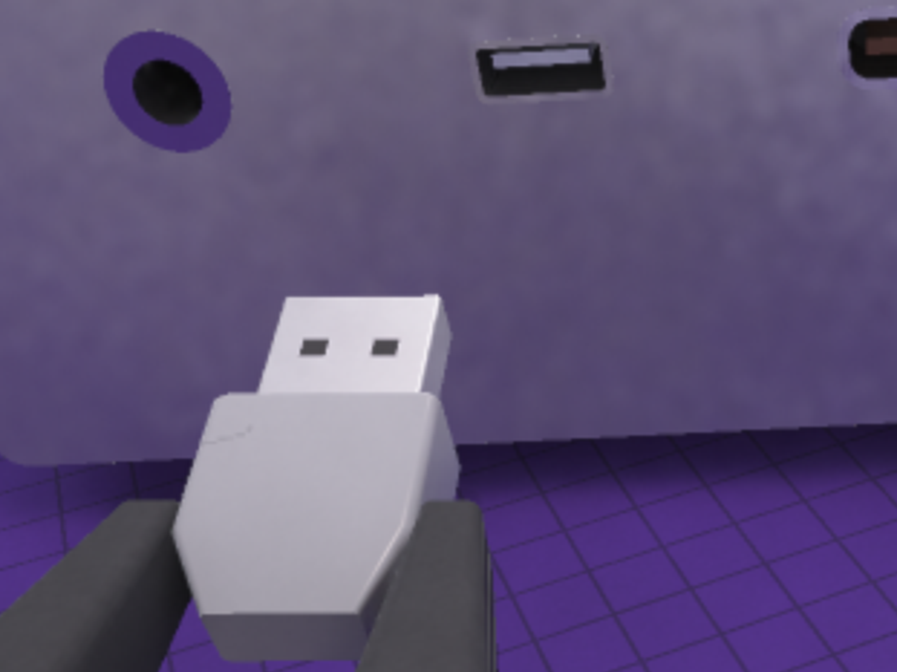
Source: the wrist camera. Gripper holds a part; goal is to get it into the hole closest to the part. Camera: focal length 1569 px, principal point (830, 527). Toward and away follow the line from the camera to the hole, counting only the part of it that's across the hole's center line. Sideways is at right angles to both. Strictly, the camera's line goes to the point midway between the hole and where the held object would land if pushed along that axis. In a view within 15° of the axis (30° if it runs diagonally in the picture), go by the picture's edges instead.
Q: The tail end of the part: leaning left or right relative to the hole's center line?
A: Right
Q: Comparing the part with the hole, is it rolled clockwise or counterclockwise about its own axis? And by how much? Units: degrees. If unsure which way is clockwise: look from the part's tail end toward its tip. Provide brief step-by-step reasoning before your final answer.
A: Across its tip, its midline runs from (293, 316) to (447, 315)
Matched to the hole, that would run from (294, 320) to (446, 311)
So it's rolled about 3° clockwise
Answer: Clockwise, 3°
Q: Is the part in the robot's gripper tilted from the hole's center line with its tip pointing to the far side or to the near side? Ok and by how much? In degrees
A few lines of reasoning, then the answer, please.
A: Tip at (370, 316)
30 mm back along its center line: (290, 632)
If it were straight, that would be at (251, 545)
The difference has a component of 76.9 px to the far side
At about 11.66 px/mm, that's 76.9 / 11.66 = 6.6 mm
Its tail end leans asin(6.6 / 30) = 13° that way, so its tip points to the near side
Answer: Near side, 13°
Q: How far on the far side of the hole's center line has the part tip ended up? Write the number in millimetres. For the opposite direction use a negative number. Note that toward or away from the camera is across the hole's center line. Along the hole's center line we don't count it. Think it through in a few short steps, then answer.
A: Tip at (370, 316), hole at (541, 69)
Gap along the axis ≈ 43.8 mm
Pushed straight in, it lands at (477, 107)
Its miss has a component of 63.8 px to the far side
Scale that way ≈ 9.31 px/mm
Offset = 63.8 / 9.31 = 6.9 mm
Answer: 6.9
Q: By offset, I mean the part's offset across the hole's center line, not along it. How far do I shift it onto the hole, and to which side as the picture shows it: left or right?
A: 3.9 mm to the right
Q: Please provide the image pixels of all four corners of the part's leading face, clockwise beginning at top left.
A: (285, 295), (441, 293), (452, 336), (300, 337)
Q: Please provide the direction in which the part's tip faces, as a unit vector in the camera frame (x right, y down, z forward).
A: [-0.01, -0.78, 0.62]
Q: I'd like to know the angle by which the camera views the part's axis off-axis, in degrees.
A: 46°
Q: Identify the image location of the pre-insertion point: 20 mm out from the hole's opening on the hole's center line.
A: (505, 149)
